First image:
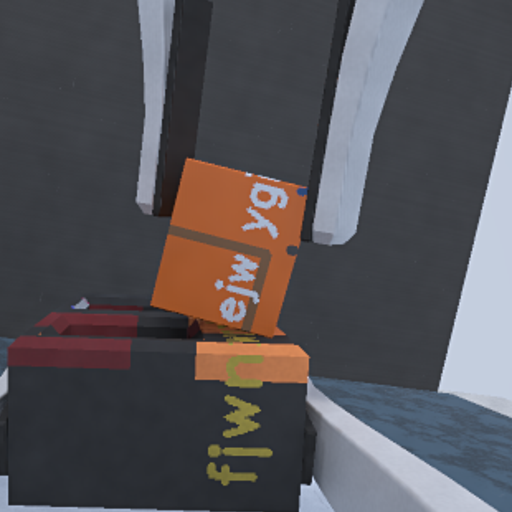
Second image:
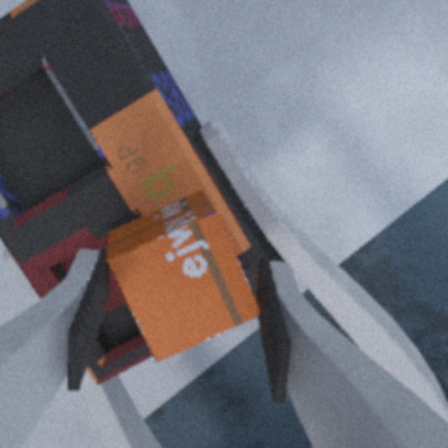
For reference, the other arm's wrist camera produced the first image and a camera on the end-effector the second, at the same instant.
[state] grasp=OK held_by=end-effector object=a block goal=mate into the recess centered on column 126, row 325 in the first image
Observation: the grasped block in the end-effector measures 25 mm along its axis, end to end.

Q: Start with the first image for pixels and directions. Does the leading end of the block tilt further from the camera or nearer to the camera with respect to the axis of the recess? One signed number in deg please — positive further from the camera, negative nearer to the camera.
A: +4
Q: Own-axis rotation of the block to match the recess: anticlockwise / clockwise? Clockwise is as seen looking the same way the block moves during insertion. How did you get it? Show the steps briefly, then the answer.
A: Across its leading end, its midline runs from (158, 297) to (270, 327)
Matched to the recess, that would run from (158, 298) to (270, 325)
So it's rolled about 7° clockwise
So: anticlockwise
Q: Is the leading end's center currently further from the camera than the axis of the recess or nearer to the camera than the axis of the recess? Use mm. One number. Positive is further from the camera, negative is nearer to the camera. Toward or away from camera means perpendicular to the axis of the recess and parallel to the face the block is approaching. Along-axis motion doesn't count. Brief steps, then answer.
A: The first image: leading end at (214, 312), recess at (126, 325)
The second image: leading end at (176, 255), recess at (118, 290)
Let g be the gap along the axis, d the offset away from the first image's camera, and s the offset to the right in the first image
s ≈ 16.3 mm
In the first image it looks 2.9 mm out along the axis: 0.99 g + 0.14 d - 0.01 s = 2.9
In the second image it looks 5.9 mm across the axis (right is positive): -0.9 d + 0.43 s = 5.9
Solving: g = 2.9 mm, d = 1.2 mm
So: +1.2
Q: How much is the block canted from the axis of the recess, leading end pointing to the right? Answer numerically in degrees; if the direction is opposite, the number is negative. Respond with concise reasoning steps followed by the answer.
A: Leading end at (214, 312)
20 mm back along its center line: (242, 205)
If it were straight, that would be at (219, 202)
The difference has a component of 23.0 px to the right
At about 5.56 px/mm, that's 23.0 / 5.56 = 4.1 mm
Its rear end leans asin(4.1 / 20) = 12° that way, so its leading end points to the left
So: -12
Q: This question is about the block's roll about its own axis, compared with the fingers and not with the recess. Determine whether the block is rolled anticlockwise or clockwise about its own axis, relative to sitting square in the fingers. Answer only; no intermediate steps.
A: anticlockwise
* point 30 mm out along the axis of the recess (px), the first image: (130, 158)
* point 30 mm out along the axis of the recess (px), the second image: (83, 341)
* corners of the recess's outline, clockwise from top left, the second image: (46, 270), (135, 218), (192, 310), (103, 357)
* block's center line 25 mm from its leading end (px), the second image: (186, 288)
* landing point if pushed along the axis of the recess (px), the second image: (178, 252)
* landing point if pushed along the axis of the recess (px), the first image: (213, 327)
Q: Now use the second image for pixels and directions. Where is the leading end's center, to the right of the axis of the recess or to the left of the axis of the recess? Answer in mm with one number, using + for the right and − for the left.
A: +13.5
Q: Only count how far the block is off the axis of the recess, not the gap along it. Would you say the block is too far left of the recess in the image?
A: No
